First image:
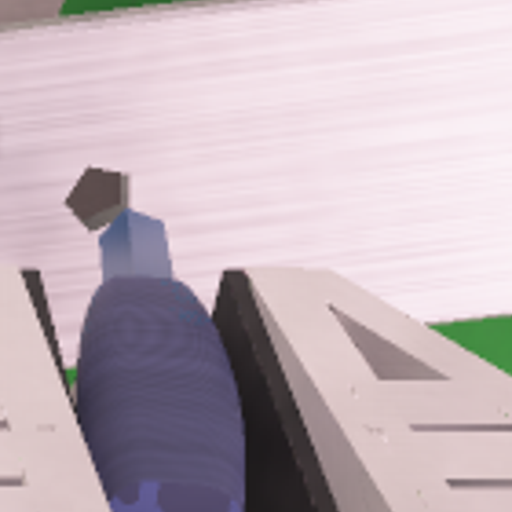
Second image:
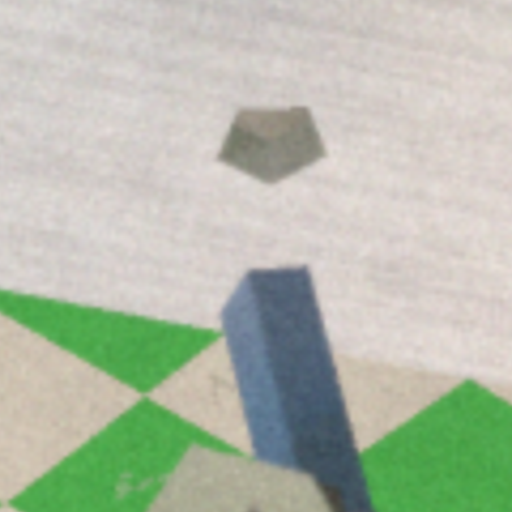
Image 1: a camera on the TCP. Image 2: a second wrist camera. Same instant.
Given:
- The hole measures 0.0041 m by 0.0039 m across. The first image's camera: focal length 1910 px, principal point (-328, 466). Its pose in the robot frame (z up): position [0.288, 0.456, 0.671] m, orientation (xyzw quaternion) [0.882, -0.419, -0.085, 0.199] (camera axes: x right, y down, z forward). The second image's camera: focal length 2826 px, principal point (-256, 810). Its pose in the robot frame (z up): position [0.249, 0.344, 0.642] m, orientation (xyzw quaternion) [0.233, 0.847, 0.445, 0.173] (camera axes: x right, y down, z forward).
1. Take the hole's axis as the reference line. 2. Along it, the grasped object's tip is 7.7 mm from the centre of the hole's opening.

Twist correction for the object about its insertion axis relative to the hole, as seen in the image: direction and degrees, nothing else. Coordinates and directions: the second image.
counterclockwise 8°
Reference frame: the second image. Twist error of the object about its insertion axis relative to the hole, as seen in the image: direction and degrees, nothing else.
clockwise 8°
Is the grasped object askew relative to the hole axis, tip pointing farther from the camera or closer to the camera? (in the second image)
Closer
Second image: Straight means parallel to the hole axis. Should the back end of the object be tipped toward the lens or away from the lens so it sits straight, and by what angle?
Toward the lens, 4°
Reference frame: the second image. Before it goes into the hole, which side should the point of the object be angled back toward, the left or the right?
It should be angled back toward the right.
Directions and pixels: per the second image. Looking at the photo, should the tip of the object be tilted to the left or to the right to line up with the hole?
To the right.
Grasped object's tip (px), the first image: (133, 237)
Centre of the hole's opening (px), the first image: (100, 198)
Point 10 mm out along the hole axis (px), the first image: (140, 252)
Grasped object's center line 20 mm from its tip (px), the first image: (152, 381)
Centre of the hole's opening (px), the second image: (272, 143)
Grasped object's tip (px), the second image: (270, 295)
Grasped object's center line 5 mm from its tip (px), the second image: (298, 403)
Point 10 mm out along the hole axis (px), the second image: (276, 344)
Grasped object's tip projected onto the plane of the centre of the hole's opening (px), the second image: (267, 144)
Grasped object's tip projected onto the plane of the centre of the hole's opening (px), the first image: (102, 197)
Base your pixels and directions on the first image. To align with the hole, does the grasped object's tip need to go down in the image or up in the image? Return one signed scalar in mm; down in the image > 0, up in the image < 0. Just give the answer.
0.1
